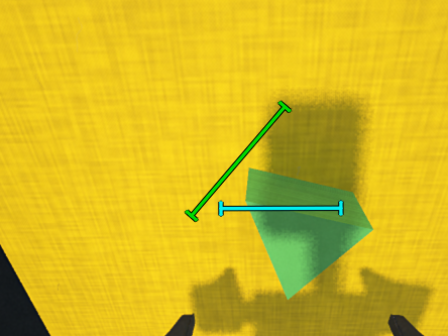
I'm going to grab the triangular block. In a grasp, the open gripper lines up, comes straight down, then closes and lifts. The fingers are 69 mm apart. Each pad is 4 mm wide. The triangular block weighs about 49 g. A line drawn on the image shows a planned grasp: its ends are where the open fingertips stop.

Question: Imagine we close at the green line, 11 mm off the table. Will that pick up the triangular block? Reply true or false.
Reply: false
